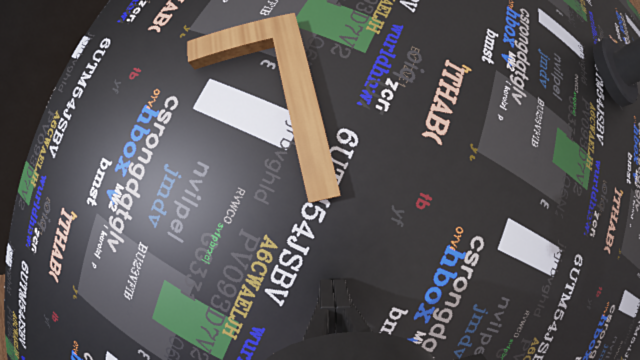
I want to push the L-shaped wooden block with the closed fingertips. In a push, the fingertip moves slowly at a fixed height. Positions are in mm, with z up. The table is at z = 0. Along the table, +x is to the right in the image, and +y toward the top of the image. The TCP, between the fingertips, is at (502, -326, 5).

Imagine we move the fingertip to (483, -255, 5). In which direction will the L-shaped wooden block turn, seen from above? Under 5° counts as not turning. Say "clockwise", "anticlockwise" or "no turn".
no turn

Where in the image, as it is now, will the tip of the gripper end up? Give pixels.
(301, 177)

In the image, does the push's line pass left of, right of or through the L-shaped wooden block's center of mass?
Through it

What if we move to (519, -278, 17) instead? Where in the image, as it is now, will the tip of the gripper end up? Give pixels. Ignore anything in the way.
(363, 216)

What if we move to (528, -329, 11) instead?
(374, 298)

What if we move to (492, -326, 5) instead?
(315, 292)

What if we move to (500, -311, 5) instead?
(328, 270)

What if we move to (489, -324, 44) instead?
(308, 310)
